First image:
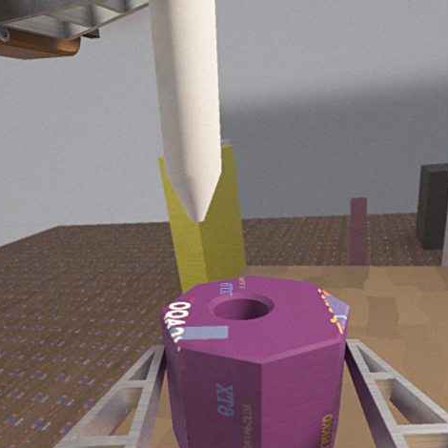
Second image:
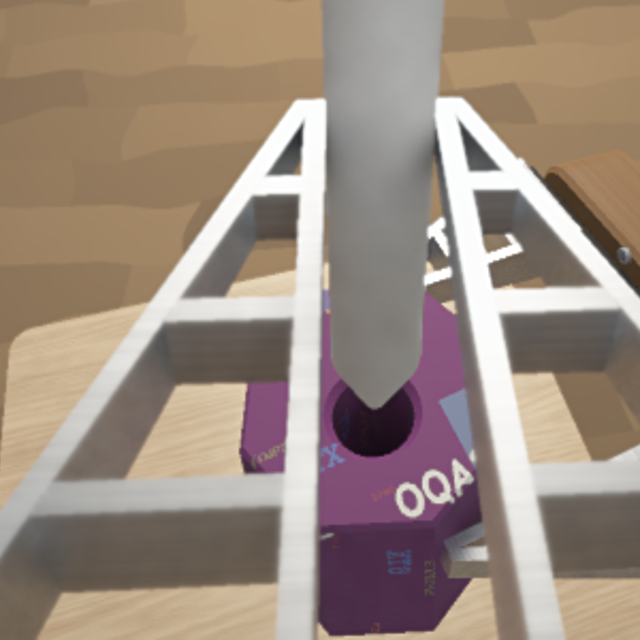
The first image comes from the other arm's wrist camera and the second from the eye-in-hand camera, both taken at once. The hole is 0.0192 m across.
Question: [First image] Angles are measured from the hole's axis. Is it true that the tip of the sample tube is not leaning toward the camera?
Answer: Yes
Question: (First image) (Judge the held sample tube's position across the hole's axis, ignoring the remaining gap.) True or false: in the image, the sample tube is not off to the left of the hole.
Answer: False
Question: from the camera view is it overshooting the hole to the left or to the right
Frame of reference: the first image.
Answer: to the left
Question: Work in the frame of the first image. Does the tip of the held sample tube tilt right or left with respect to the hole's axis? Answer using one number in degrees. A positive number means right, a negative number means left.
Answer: 0
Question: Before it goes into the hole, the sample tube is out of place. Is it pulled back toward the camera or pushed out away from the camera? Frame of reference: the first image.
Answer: Pushed out
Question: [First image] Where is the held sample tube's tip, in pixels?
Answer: (197, 220)
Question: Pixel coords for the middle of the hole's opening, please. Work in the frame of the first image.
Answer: (241, 305)
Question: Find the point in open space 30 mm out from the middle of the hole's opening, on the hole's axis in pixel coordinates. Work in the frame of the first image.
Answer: (238, 217)
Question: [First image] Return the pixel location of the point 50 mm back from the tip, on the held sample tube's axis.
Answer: (184, 36)
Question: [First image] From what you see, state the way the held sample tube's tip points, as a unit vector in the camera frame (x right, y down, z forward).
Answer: [0.01, 0.91, 0.42]
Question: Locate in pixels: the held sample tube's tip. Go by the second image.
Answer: (374, 398)
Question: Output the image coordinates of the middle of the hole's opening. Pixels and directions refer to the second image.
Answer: (373, 411)
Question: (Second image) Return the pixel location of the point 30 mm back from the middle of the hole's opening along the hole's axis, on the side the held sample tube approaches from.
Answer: (367, 330)
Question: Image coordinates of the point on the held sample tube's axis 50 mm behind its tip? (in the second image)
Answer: (378, 217)
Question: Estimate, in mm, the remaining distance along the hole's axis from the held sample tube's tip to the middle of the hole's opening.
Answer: 29 mm
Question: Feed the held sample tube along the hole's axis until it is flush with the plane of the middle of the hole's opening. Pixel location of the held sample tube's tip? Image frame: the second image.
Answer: (379, 474)
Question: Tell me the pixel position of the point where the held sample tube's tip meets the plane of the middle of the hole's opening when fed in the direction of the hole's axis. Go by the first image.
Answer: (202, 300)
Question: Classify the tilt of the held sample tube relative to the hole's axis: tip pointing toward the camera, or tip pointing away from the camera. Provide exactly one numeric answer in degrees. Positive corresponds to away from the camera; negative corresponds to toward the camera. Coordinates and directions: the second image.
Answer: -1
